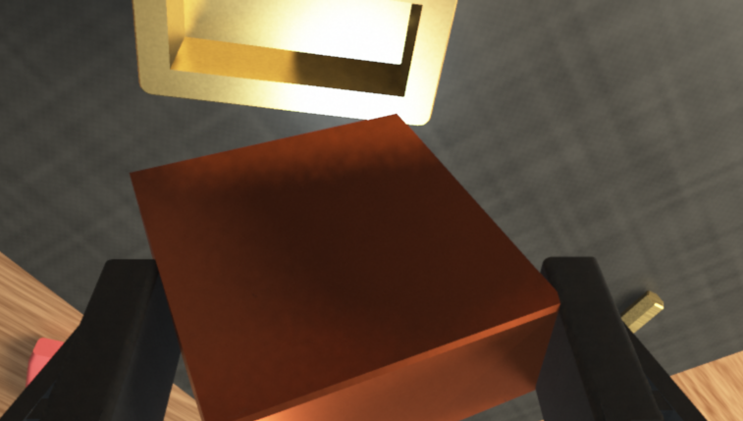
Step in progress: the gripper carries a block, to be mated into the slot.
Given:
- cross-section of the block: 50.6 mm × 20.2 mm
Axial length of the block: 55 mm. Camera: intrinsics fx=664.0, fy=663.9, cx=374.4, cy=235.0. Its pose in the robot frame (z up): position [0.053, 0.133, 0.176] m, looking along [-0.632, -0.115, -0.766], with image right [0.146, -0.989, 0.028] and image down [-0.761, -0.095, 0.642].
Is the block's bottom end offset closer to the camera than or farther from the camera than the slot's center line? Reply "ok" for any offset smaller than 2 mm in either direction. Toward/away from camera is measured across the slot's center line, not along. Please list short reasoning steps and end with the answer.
Leading end at [275, 182], slot at [293, 38]
Gap along the axis ≈ 29.8 mm
Pushed straight in, it lands at [286, 106]
Its miss has a component of 68.7 px farther from the camera
Scale that way ≈ 4.17 px/mm
Offset = 68.7 / 4.17 = 16.5 mm
So: Farther
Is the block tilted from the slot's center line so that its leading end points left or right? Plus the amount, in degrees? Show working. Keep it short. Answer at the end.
Leading end at [275, 182]
50 mm back along its center line: [386, 380]
If it were straight, that would be at [242, 398]
The difference has a component of 140.3 px right
At about 7.19 px/mm, that's 140.3 / 7.19 = 19.5 mm
Its rear end leans asin(19.5 / 50) = 23° that way, so its leading end points left
So: Left, 23 degrees
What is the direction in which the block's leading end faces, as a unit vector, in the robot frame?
[-0.02, 0.39, -0.92]
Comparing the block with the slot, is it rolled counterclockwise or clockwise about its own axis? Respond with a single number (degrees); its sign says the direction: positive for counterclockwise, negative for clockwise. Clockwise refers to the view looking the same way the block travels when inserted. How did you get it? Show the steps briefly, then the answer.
Across its leading end, its midline runs from [144, 215] to [390, 154]
Matched to the slot, that would run from [141, 200] to [389, 167]
So it's rolled about 7° counterclockwise
So: 7
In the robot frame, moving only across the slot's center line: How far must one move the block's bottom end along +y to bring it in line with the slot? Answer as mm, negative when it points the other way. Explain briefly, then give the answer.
Move right ≈ -0.9 mm, along [-0.08, -1.00, 0.00]
Move farther from the camera ≈ -16.5 mm, along [-1.00, 0.08, 0.00]
y: -0.9 × -1.0 + -16.5 × 0.08 = -0.4 mm
So: -0.4
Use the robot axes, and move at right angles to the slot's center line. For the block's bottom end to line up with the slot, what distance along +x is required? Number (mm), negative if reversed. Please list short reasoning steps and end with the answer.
Move right ≈ -0.9 mm, along [-0.08, -1.00, 0.00]
Move farther from the camera ≈ -16.5 mm, along [-1.00, 0.08, 0.00]
x: -0.9 × -0.08 + -16.5 × -1.0 = 16.6 mm
So: 16.6
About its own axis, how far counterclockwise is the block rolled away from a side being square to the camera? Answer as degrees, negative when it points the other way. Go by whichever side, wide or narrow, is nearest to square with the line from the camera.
-19
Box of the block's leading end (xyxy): [132, 114, 392, 253]
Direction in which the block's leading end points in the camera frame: [-0.42, -0.61, 0.67]
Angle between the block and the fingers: 23 degrees
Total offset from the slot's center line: 16.5 mm
